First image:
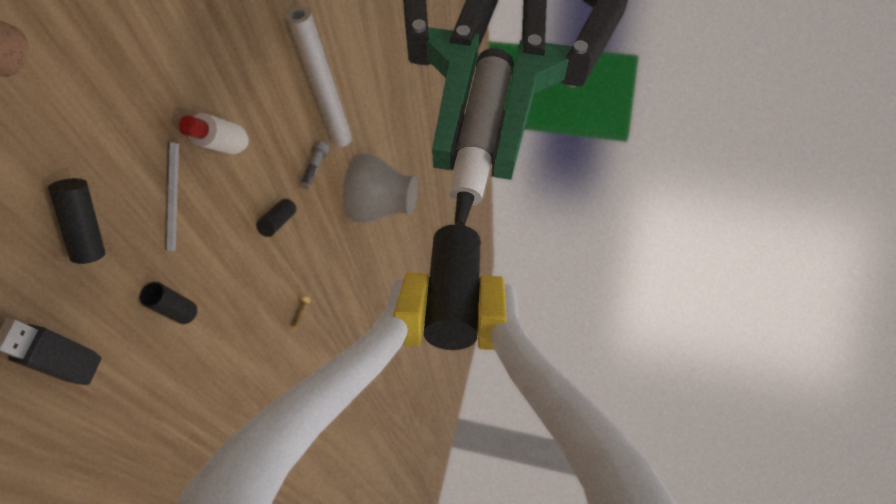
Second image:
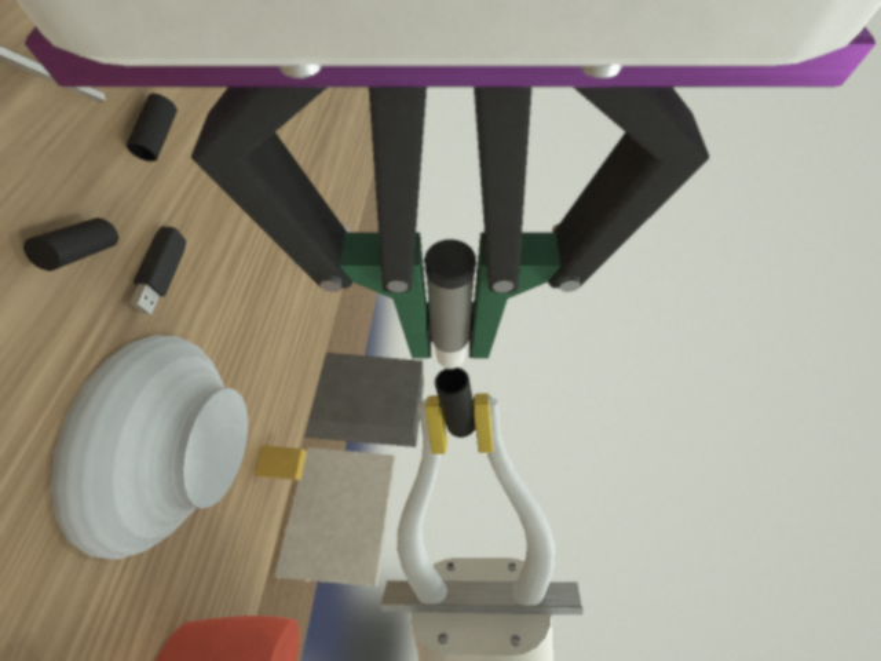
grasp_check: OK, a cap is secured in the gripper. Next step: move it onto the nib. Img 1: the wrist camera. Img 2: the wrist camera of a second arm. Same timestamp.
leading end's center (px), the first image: [456, 239]
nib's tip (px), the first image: [459, 223]
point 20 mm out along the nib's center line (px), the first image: [446, 284]
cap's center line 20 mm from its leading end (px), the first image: [453, 295]
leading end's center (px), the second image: [451, 380]
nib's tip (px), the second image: [450, 366]
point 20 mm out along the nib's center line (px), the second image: [450, 385]
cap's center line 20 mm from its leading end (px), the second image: [458, 408]
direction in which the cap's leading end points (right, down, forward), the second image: [-0.14, -0.66, -0.74]
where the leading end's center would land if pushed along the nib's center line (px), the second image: [451, 373]
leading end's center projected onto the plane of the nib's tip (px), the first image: [461, 219]
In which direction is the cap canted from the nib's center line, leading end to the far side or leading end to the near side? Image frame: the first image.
far side
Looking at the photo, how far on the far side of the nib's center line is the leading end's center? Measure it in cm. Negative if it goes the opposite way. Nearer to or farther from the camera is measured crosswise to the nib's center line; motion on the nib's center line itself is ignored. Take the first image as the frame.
-0.28
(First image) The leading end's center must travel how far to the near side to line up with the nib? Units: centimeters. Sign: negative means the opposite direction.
-0.28
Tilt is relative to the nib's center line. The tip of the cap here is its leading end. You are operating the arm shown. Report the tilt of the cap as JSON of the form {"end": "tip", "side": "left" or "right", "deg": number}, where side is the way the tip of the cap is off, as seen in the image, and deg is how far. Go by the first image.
{"end": "tip", "side": "left", "deg": 6.4}
